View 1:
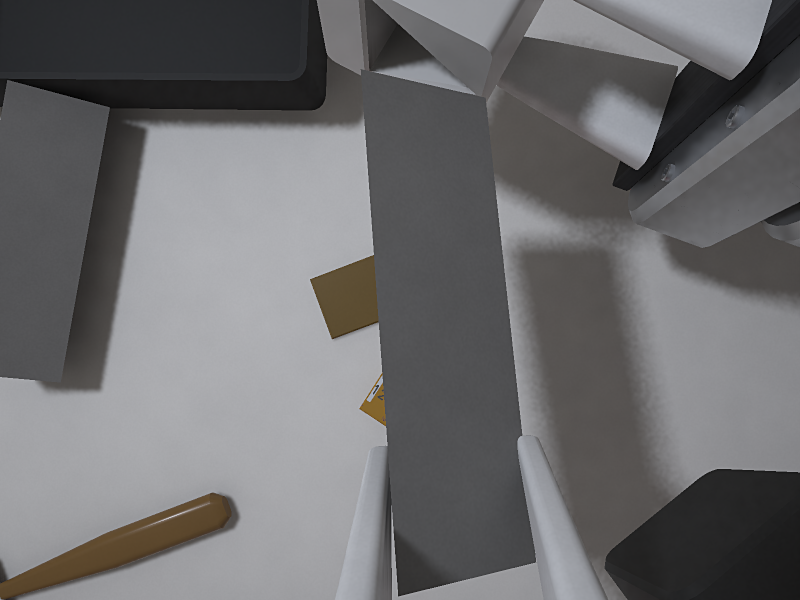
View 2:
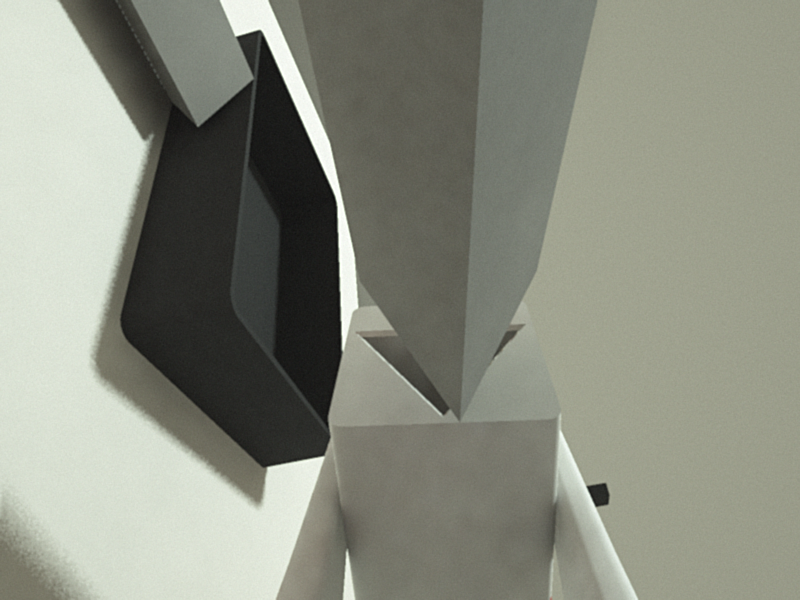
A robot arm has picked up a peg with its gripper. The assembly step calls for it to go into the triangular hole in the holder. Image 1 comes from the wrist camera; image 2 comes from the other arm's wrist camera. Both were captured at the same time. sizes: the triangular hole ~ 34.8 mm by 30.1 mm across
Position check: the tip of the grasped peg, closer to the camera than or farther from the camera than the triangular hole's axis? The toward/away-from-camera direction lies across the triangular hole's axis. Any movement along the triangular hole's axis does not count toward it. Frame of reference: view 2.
Closer
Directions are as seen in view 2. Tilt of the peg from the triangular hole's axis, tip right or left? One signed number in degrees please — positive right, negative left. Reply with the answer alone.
-1
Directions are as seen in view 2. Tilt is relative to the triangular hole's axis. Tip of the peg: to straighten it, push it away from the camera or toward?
Toward
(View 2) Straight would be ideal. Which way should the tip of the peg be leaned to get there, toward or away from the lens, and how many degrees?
Toward the lens, 33°
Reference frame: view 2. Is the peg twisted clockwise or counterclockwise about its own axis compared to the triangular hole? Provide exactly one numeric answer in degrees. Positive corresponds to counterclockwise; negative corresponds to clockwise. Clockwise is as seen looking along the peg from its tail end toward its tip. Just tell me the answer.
1
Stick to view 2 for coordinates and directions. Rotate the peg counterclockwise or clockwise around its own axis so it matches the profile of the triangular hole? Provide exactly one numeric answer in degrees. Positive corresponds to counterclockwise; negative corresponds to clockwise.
-1
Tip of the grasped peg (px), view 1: (405, 103)
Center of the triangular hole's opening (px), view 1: (399, 55)
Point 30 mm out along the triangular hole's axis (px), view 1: (341, 152)
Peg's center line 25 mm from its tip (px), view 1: (413, 200)
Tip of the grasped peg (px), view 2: (451, 320)
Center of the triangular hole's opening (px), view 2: (440, 353)
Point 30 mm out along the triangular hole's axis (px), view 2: (433, 213)
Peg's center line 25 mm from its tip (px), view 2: (452, 240)
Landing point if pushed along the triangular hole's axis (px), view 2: (453, 374)
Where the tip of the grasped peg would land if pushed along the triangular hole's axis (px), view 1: (428, 65)
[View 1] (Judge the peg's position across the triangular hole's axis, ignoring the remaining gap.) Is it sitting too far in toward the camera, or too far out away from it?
Too far in toward the camera
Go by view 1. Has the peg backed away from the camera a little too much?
No
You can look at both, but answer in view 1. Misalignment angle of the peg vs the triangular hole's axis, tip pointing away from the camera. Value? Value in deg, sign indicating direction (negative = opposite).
10
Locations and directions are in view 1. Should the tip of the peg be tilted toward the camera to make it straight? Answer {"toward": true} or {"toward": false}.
{"toward": true}
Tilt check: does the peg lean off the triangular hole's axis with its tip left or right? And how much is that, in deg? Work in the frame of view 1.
32° left
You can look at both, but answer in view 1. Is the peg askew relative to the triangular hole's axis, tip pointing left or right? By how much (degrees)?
32° left
